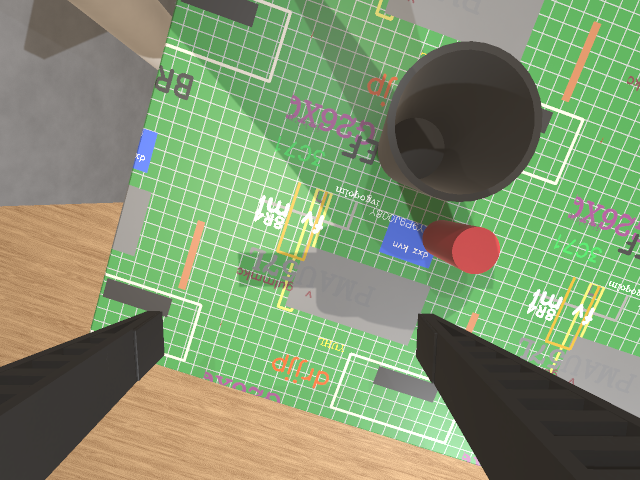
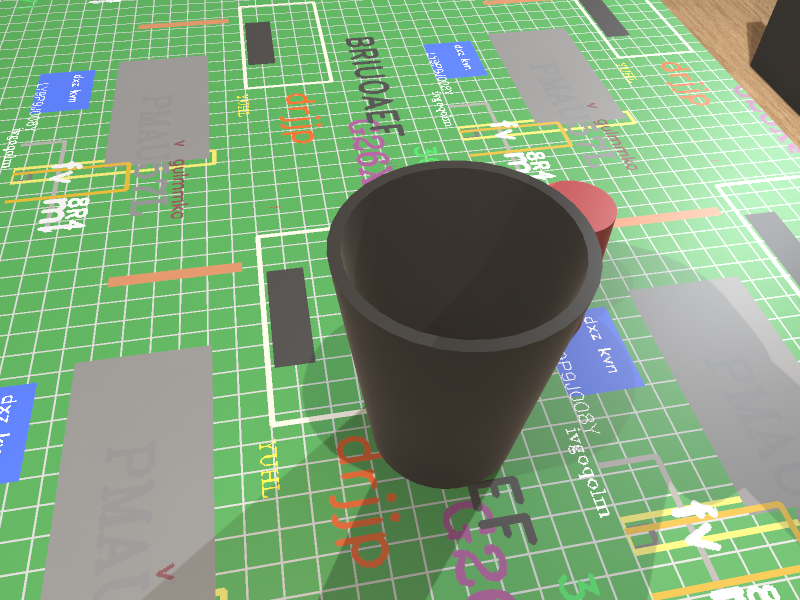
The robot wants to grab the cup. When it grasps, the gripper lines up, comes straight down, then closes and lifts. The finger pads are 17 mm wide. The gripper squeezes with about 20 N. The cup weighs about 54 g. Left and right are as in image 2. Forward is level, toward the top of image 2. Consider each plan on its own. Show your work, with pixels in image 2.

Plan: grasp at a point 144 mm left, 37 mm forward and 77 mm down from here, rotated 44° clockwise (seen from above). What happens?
Open fingertips: (280, 435) and (378, 211)
Their height above the table: 47 mm
Way in: clear.
The fingers overlap it by 38 mm from their tips.
They meet a corner or a slope.
That's too steep for friction to hold.
Answer: It slips out as the fingers close.

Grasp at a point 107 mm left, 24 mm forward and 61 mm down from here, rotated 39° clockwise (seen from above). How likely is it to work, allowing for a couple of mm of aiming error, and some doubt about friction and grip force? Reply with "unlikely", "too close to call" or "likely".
Open fingertips: (445, 454) and (481, 200)
Their height above the table: 63 mm
Way in: clear.
The fingers overlap it by 22 mm from their tips.
Width at the pads: 67 mm
Once gripped, the pads press on it about 5° from head-on.
Weight: about 54 g
Center of mass: (451, 351), 3 mm horizontally from the middle of where it's gripped
The pads can hold that.
Answer: likely
